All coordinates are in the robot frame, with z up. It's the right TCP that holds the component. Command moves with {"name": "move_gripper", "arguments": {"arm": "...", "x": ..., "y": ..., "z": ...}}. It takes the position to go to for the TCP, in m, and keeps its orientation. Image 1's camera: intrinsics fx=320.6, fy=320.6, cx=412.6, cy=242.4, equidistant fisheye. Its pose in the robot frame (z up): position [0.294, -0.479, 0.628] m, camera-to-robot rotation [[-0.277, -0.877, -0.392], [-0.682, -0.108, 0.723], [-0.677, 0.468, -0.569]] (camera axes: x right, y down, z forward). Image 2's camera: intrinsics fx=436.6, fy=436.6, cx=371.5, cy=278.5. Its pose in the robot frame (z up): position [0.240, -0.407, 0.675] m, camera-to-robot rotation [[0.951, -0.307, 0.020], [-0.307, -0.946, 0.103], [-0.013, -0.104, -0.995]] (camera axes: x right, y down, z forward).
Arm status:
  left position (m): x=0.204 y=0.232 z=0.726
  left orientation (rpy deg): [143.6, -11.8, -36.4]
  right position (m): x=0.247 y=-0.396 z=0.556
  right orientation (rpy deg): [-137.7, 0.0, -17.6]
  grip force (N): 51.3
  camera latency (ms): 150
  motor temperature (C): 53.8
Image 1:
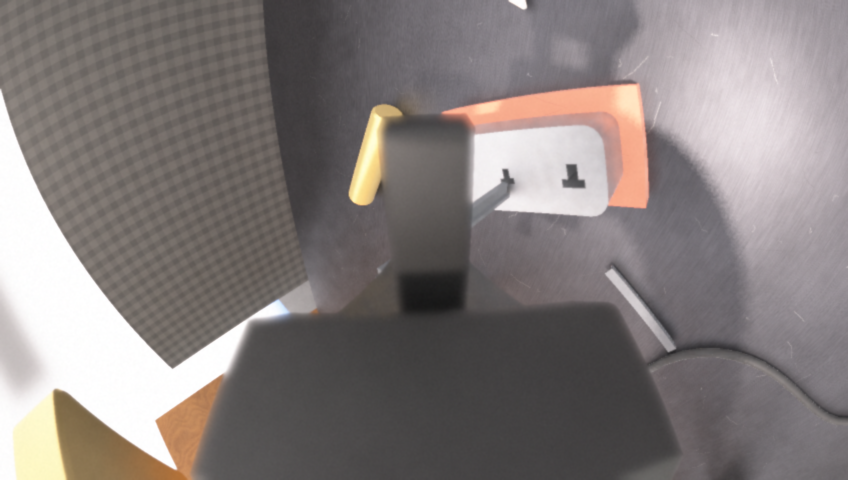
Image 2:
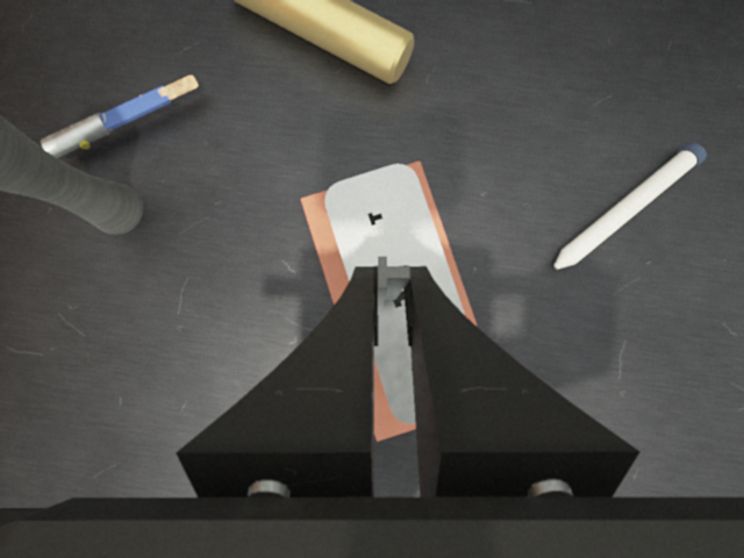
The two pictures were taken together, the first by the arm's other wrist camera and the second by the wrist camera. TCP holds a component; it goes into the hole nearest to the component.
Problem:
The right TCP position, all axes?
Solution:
x=0.247 y=-0.396 z=0.556
